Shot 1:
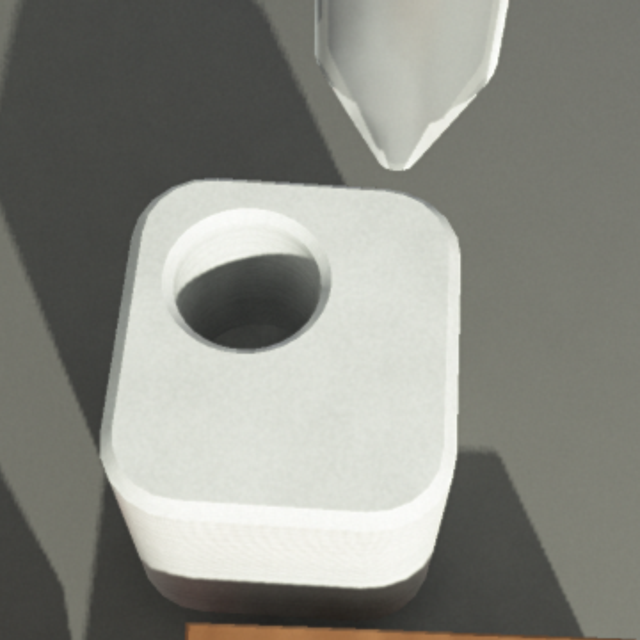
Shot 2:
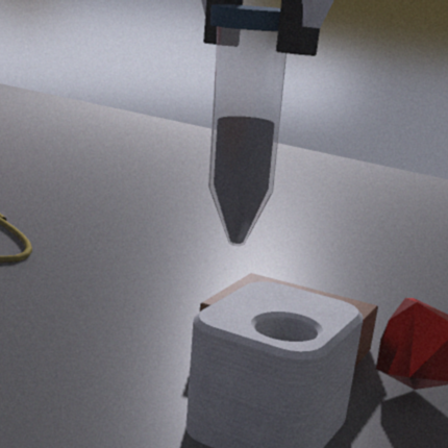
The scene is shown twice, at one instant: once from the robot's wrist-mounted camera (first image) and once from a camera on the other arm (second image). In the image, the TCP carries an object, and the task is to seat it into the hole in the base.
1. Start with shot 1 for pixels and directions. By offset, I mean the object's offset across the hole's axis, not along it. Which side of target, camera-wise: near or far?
Far.

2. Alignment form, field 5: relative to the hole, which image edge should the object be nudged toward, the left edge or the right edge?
Left edge

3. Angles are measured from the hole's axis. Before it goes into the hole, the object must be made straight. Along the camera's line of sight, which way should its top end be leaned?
Toward the camera

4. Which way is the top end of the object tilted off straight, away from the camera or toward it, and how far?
Away from the camera, 2 degrees

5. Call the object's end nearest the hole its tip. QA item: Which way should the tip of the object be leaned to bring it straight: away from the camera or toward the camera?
The tip should be leaned 2° away from the camera.
